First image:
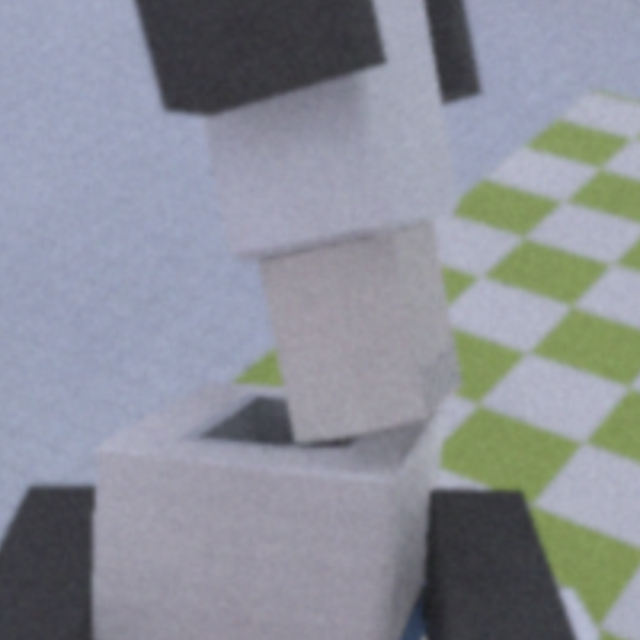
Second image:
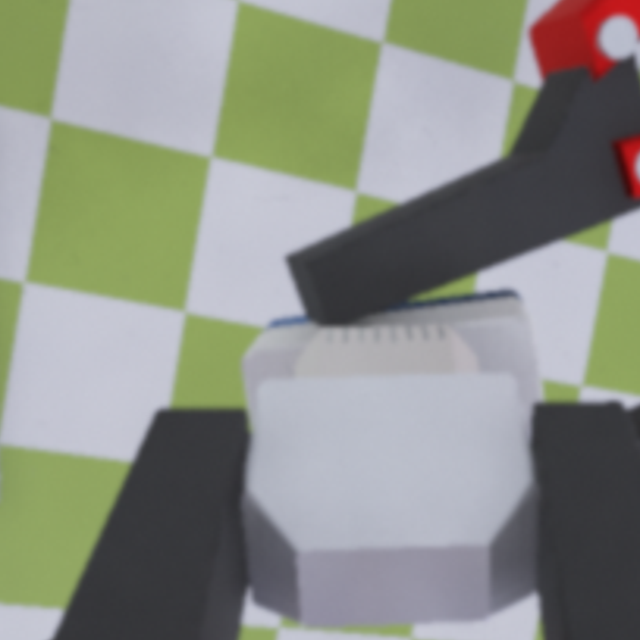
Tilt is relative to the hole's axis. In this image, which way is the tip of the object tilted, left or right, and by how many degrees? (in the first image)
Right, 15 degrees

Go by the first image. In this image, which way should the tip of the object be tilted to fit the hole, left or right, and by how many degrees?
Left, 15 degrees

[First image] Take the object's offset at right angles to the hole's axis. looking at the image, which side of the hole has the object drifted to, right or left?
right

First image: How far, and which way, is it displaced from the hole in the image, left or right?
8.0 mm right

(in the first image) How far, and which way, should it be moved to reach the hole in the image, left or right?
8.0 mm left

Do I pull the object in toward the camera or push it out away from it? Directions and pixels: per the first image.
Push it out away from the camera, 1.0 mm.

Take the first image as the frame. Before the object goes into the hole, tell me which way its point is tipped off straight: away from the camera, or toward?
Toward

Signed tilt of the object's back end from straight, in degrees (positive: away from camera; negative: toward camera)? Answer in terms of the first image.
+2°

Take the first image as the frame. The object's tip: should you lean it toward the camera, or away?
away
